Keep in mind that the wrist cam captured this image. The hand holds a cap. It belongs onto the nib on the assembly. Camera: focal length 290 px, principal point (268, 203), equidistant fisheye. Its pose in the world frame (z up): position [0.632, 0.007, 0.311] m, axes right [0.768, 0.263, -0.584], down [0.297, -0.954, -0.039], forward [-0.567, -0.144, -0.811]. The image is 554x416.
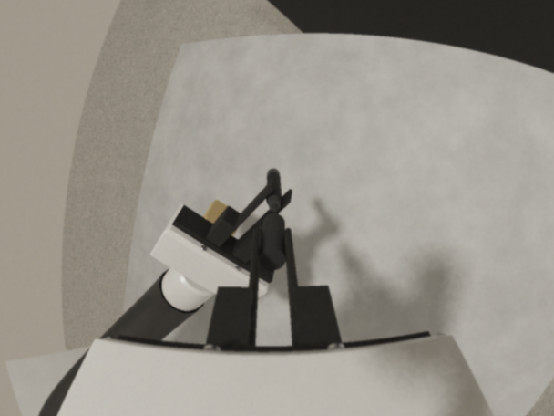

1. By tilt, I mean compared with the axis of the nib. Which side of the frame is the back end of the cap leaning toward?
Left

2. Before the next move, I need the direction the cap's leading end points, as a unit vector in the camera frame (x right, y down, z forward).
[0.04, -0.42, 0.91]

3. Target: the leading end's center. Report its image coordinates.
(274, 222)

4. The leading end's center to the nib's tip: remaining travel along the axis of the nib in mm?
18 mm

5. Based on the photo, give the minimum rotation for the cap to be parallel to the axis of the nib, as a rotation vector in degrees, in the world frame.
[0, 2, 1]

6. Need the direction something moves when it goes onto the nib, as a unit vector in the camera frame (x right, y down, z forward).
[0.00, -0.42, 0.91]

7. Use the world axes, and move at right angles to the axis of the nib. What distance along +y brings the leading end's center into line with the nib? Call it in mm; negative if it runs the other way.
0

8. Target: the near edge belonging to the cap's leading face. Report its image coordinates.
(273, 212)

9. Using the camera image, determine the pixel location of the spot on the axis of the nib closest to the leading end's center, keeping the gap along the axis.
(274, 223)

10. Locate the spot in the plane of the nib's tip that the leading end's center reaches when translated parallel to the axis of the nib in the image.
(273, 209)

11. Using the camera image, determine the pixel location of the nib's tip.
(274, 209)
